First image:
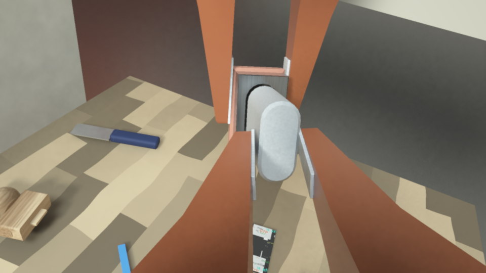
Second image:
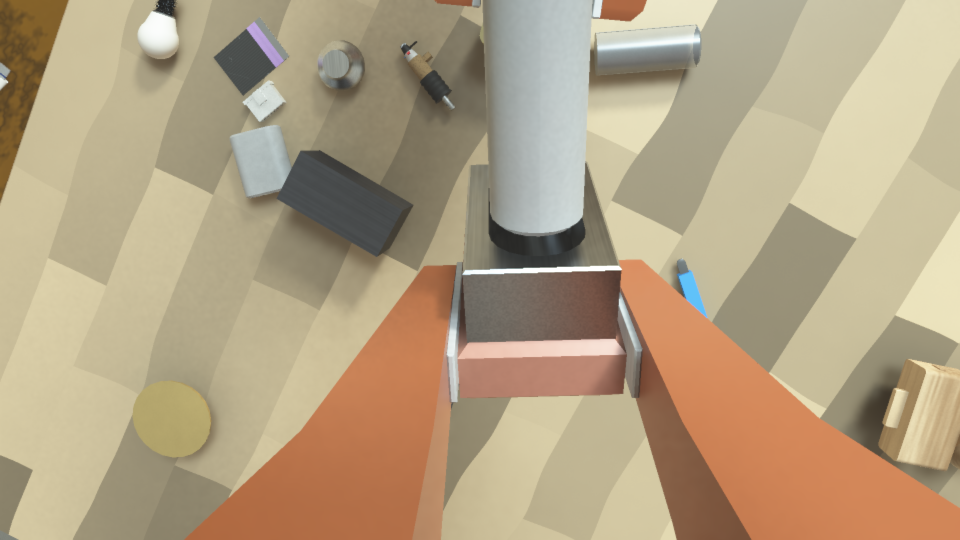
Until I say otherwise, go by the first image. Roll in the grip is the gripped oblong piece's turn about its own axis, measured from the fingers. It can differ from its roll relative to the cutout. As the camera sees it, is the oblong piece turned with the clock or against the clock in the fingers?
with
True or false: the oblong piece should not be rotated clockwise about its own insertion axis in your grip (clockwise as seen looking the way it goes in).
True
